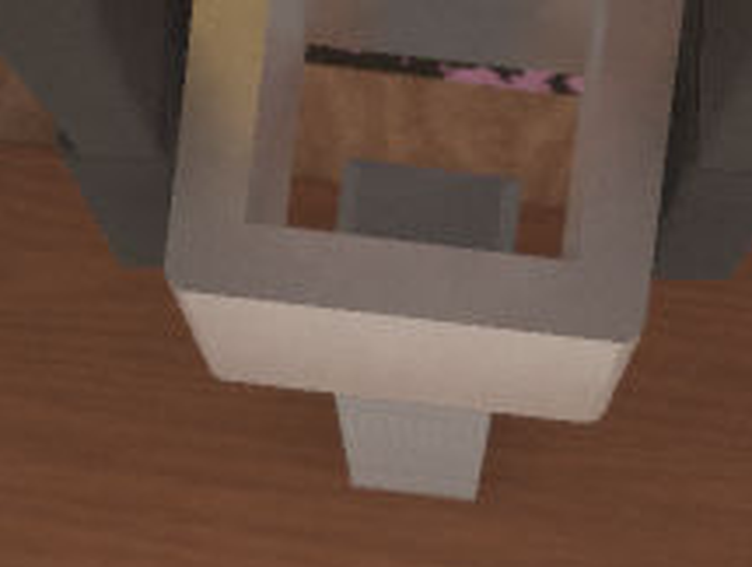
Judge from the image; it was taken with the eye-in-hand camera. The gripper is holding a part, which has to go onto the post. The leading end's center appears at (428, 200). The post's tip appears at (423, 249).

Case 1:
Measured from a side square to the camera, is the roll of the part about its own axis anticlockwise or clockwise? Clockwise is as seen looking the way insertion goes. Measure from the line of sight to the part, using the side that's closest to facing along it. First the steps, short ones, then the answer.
Across its leading end, its midline runs from (228, 177) to (627, 224)
Square to the camera, that would run from (227, 197) to (629, 204)
So it's rolled about 6° clockwise
Answer: Clockwise
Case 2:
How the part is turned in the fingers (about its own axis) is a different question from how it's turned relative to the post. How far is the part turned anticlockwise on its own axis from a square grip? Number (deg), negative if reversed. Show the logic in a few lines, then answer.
Across its leading end, its midline runs from (228, 177) to (627, 224)
Square in the fingers, that would run from (227, 196) to (629, 205)
So it's rolled about 5° clockwise
Answer: -5
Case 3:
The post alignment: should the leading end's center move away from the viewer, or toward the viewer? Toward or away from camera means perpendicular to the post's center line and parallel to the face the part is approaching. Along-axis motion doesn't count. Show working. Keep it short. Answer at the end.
Leading end at (428, 200), post at (423, 249)
Gap along the axis ≈ 1.8 mm
Pushed straight on, it lands at (428, 210)
Its miss has a component of 39.2 px away from the viewer
Scale that way ≈ 9.77 px/mm
Offset = 39.2 / 9.77 = 4.0 mm
Answer: Toward
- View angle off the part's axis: 28 degrees
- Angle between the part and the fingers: 0 degrees
